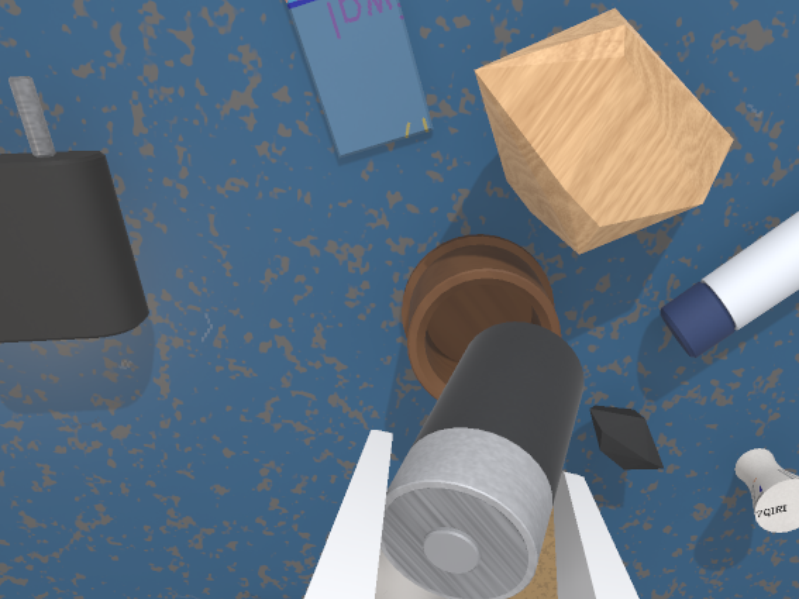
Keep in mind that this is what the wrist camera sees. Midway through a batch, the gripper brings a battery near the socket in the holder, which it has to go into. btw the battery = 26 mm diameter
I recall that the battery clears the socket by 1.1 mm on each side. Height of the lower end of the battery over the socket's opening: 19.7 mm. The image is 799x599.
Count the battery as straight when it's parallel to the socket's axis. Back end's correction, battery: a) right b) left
a
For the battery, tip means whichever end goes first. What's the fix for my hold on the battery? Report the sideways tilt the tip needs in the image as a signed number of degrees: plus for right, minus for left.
-20.3°
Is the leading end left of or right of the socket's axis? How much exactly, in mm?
Right, 6.3 mm
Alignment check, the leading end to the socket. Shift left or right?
Left
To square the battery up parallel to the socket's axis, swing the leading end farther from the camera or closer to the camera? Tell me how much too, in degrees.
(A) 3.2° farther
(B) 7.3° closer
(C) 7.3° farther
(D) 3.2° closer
A
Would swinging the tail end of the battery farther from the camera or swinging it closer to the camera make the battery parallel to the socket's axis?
Closer
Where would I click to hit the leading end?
[521, 377]
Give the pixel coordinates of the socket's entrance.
[484, 346]
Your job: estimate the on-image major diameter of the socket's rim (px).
120 px
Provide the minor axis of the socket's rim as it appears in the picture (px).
111 px
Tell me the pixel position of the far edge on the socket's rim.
[498, 397]
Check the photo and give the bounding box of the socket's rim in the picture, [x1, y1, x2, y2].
[424, 287, 544, 399]
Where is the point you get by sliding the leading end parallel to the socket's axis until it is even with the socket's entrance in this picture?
[511, 342]
